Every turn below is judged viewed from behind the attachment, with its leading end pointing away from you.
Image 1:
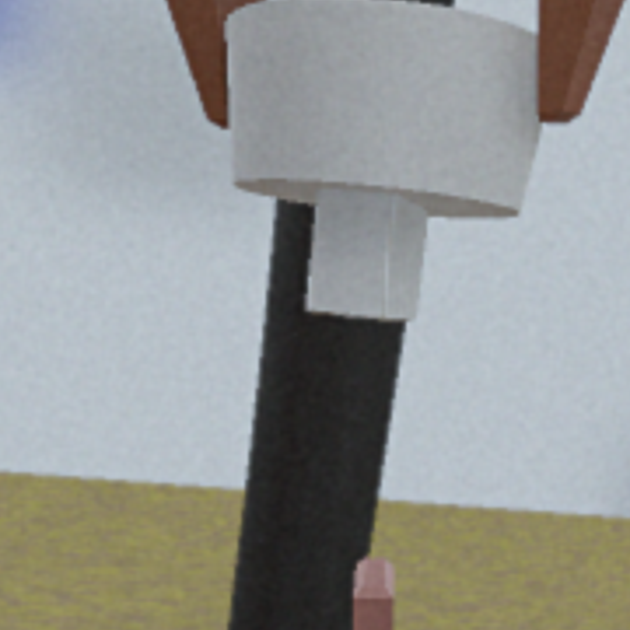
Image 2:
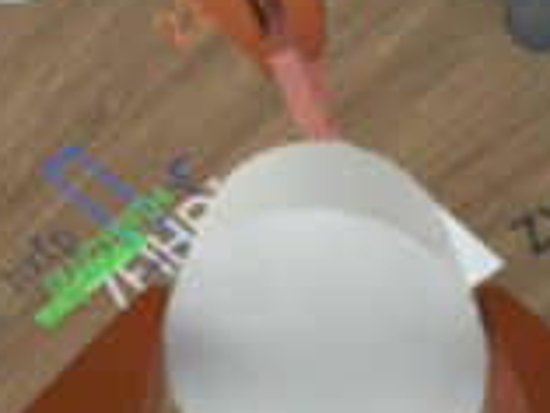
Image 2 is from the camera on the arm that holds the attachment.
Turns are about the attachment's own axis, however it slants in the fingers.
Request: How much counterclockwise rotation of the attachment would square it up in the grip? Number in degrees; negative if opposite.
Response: -10
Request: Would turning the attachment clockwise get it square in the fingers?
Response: yes
